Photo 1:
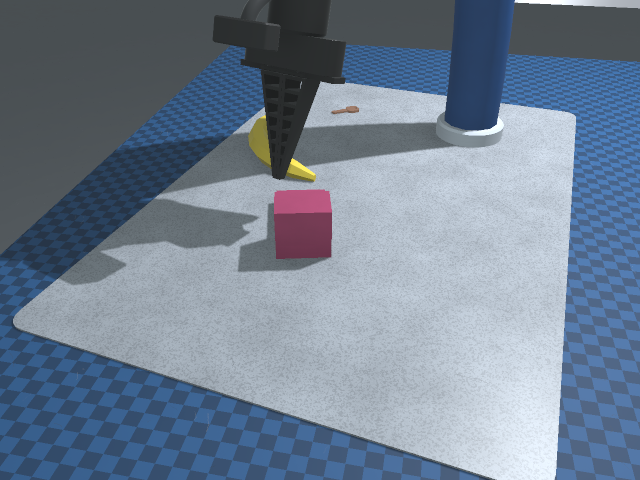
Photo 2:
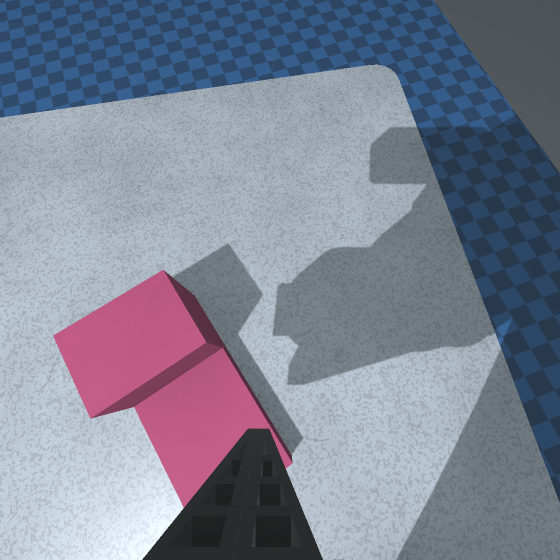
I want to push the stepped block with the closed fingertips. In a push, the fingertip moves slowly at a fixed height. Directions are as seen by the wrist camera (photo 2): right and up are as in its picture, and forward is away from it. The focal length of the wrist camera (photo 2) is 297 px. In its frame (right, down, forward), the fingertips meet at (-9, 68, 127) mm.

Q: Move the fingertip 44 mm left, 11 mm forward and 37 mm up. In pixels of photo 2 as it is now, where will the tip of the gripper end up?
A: (165, 346)

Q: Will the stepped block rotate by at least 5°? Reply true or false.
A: true

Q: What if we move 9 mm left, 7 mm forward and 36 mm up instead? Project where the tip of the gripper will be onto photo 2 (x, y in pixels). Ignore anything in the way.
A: (238, 351)

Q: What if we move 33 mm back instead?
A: (251, 495)
